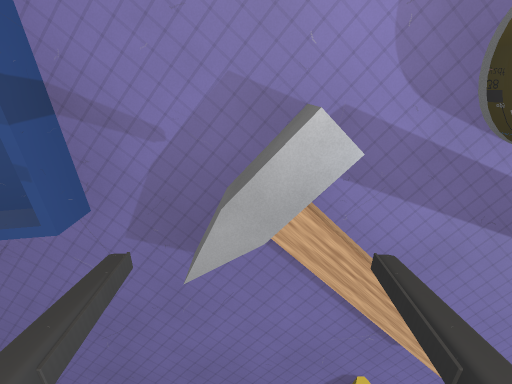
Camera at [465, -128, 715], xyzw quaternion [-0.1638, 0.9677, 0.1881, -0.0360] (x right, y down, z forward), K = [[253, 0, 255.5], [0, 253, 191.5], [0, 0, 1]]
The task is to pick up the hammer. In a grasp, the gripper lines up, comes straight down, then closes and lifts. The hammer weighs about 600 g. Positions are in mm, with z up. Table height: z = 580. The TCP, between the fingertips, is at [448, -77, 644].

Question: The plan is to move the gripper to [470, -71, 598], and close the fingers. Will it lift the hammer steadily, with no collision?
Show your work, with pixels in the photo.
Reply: Open fingertips: [126, 200] and [288, 201]
Their height above the table: 18 mm
Way in: a finger hits the hammer at [291, 204].
Answer: No

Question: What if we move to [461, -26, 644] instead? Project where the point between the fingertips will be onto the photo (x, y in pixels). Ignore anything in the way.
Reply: [179, 350]

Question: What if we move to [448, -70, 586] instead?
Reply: [249, 205]

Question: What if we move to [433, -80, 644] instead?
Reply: [296, 264]

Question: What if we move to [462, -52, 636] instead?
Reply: [198, 288]

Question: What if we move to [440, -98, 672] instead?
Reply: [318, 272]

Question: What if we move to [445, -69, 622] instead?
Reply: [251, 244]

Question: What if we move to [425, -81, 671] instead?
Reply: [343, 338]
